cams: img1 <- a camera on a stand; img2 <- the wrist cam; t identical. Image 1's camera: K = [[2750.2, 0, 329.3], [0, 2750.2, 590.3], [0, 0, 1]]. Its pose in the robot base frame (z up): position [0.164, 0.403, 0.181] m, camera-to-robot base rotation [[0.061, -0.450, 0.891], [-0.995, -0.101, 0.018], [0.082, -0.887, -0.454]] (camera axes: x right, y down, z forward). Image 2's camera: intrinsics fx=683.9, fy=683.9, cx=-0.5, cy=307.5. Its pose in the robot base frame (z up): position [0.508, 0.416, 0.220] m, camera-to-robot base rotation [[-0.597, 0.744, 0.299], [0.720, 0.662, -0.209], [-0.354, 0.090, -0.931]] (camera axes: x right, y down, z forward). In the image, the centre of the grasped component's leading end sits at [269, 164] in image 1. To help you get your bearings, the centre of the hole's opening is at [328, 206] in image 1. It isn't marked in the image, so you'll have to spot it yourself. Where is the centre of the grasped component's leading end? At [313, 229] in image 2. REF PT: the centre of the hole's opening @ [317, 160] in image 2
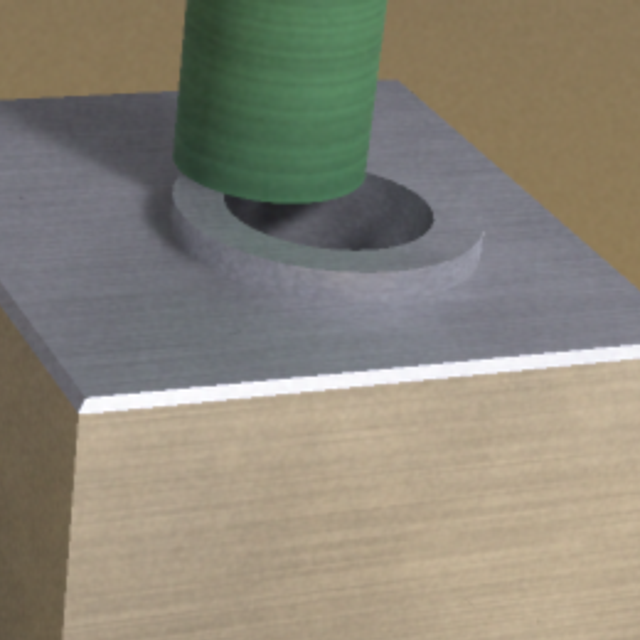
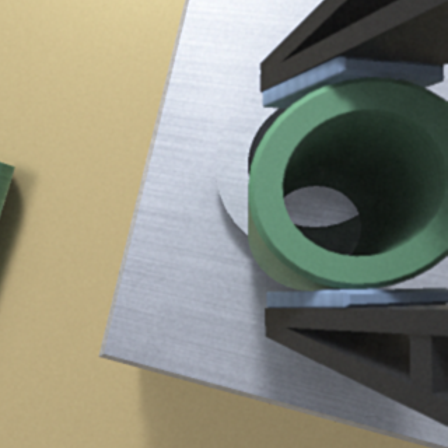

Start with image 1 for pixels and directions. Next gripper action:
Move the grasped component 8.1 mm to the right and 11.0 mm toward the viewer. Then slide it straight in.
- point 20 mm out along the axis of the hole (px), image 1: [347, 52]
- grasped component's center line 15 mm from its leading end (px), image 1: [281, 51]
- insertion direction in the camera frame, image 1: [-0.11, 0.85, 0.51]
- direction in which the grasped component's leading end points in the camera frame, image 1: [-0.11, 0.85, 0.51]
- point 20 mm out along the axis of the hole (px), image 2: [329, 139]
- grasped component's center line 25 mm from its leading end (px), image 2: [327, 215]
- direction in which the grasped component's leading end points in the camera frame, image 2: [0.34, -0.02, 0.94]
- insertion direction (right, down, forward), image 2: [0.34, -0.02, 0.94]
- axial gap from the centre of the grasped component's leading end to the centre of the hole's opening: 0.1 mm
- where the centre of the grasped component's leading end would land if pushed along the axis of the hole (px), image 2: [313, 229]
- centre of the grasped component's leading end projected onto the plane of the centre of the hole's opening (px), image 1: [269, 165]
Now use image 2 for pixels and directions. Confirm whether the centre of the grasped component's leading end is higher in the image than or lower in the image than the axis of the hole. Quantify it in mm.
13.6 mm lower
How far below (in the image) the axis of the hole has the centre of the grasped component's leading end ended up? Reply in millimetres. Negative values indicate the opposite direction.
13.6
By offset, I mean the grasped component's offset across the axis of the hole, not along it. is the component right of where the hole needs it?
no
